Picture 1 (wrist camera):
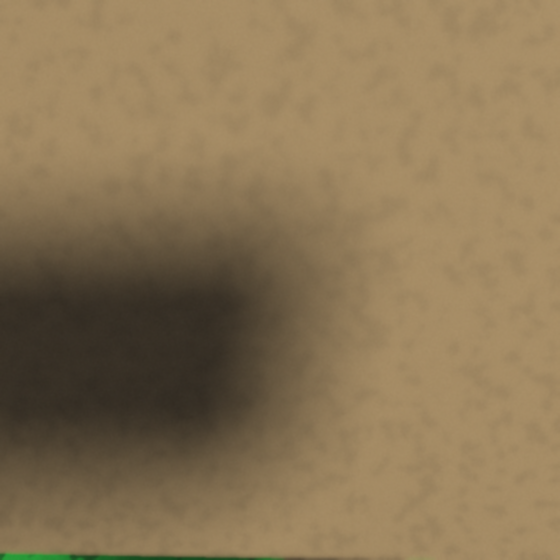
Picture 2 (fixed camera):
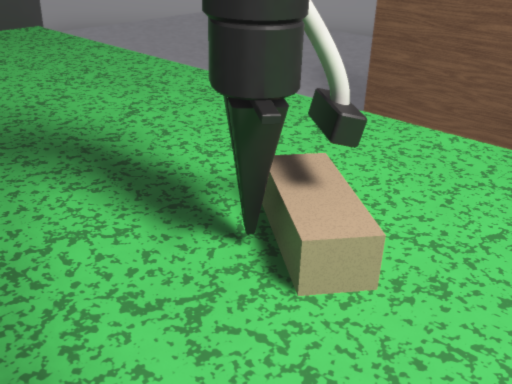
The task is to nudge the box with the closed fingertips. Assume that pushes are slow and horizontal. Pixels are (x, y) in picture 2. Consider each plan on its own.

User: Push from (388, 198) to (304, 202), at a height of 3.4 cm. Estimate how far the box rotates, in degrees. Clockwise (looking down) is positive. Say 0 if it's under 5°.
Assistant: 0

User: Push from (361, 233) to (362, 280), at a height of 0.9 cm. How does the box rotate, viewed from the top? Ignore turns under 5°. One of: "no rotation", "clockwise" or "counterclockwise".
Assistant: clockwise

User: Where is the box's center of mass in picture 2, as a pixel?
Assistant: (313, 215)

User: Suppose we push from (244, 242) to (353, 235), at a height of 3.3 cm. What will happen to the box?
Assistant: It slides, and turns counterclockwise by about 30° (seen from above).

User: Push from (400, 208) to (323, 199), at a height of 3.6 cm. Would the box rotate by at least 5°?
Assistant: No

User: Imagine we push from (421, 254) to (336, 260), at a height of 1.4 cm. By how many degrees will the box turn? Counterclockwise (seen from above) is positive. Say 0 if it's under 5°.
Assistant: -19

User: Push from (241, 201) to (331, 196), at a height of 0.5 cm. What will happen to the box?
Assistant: It slides, and turns clockwise by about 40° (seen from above).

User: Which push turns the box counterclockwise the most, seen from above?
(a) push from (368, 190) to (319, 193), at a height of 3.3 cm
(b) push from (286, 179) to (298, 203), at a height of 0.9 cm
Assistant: (a)
